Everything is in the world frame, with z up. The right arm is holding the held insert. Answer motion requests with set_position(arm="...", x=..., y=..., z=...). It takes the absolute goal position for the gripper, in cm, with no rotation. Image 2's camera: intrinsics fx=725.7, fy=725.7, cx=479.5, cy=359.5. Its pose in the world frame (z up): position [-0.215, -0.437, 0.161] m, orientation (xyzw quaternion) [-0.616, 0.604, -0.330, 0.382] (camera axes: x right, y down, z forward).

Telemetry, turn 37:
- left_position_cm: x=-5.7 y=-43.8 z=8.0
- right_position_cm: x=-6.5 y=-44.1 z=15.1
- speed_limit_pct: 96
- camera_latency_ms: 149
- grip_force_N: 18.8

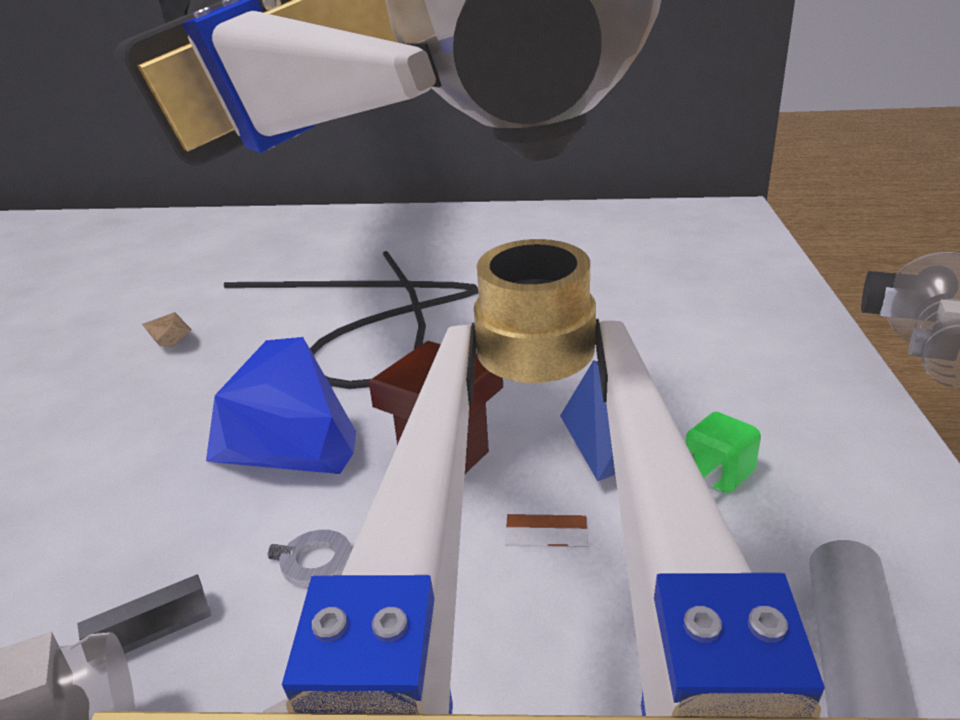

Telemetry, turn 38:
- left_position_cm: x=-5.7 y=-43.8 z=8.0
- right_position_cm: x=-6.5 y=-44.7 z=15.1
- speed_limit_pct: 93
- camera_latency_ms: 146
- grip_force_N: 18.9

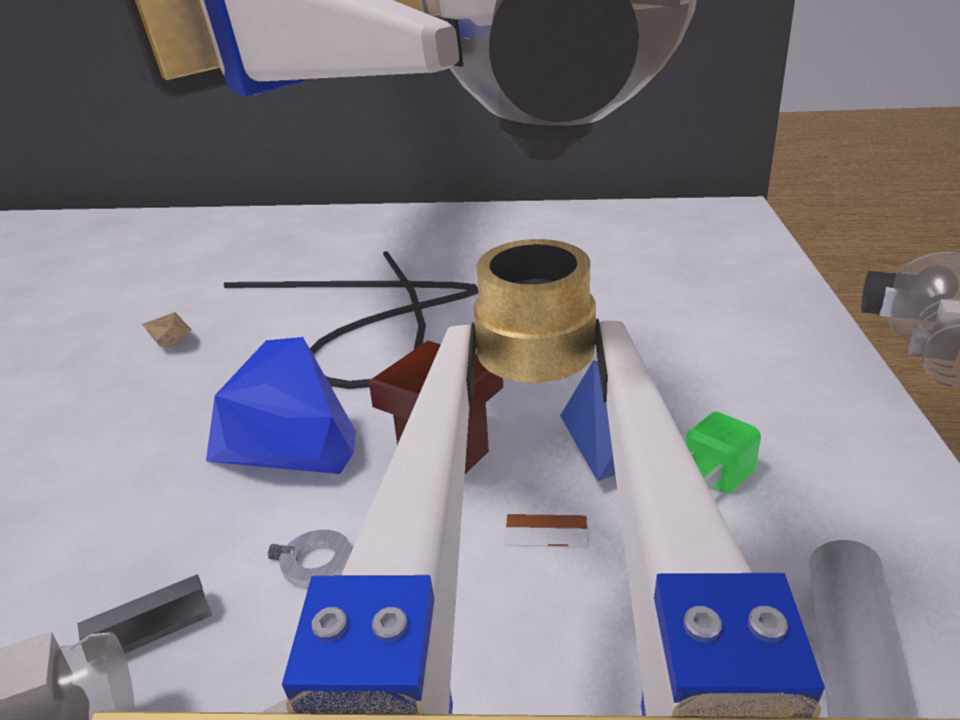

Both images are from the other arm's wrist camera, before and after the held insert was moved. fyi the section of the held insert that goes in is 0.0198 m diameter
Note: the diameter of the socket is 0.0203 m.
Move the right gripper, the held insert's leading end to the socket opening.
set_position(arm="right", x=-6.5, y=-44.5, z=12.6)
